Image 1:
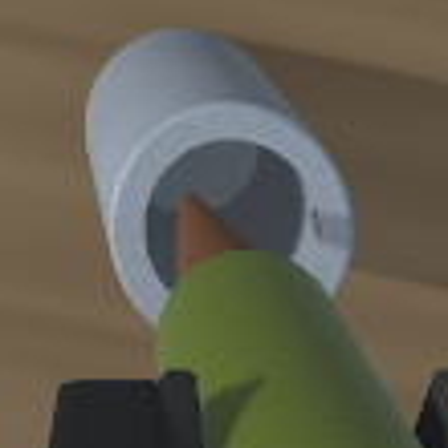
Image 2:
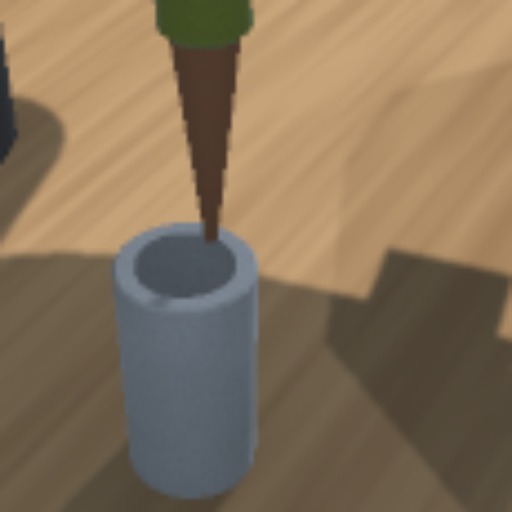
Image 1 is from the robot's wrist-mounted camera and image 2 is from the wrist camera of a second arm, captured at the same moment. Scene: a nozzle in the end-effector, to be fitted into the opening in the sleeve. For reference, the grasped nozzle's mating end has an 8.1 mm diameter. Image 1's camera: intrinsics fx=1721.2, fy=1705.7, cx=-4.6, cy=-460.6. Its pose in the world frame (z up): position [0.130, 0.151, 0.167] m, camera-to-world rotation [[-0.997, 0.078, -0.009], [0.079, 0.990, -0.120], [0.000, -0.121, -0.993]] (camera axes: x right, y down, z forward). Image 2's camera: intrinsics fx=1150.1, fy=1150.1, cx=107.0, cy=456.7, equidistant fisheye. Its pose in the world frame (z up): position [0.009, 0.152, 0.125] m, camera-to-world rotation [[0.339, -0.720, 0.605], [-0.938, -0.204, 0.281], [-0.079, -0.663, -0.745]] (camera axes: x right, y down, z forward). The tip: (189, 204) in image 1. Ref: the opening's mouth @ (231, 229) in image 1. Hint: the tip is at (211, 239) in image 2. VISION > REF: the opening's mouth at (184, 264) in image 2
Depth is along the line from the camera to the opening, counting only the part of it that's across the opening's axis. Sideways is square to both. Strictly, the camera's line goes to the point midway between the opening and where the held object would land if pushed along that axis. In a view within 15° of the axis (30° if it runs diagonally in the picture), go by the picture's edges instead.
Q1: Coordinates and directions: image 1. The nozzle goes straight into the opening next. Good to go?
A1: No. Shift the nozzle 2.1 mm right and 3.5 mm farther from the camera. Then slide it straight in.
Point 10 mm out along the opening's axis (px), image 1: (251, 269)
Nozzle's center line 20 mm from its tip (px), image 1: (226, 290)
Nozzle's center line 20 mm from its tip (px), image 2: (207, 101)
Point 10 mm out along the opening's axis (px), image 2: (181, 198)
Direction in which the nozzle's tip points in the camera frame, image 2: [0.08, 0.66, 0.74]
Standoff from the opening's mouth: 2.1 mm
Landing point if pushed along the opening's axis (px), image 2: (211, 252)
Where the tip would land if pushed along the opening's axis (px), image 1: (186, 197)
